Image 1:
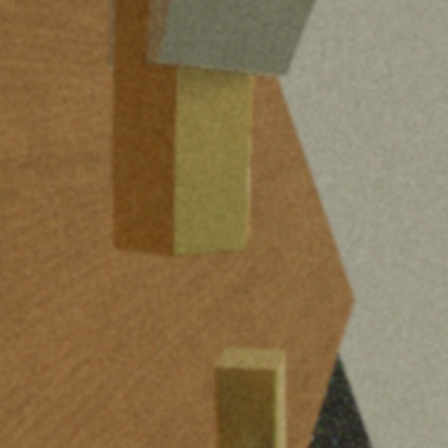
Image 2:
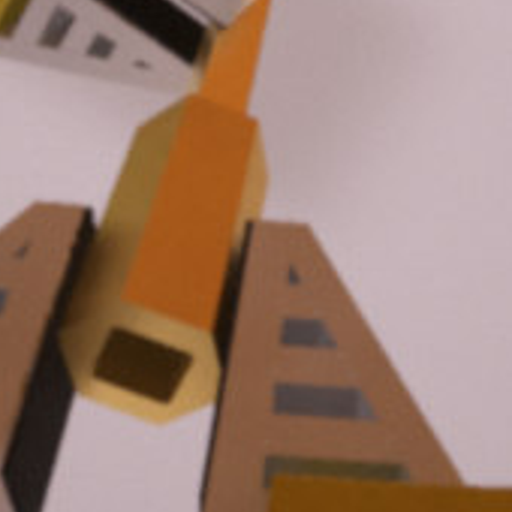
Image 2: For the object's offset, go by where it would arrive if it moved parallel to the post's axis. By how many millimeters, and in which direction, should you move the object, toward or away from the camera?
6.5 mm away from the camera
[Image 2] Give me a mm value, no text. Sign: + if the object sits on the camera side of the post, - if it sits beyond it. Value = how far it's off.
6.5
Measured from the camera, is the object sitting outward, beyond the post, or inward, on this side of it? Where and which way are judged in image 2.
Inward
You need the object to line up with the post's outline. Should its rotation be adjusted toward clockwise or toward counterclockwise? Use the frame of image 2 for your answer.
It should be adjusted toward clockwise.
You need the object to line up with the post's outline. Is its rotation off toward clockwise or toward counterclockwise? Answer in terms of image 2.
It's off toward counterclockwise.
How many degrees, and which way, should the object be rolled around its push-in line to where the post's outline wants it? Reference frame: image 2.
9° clockwise.
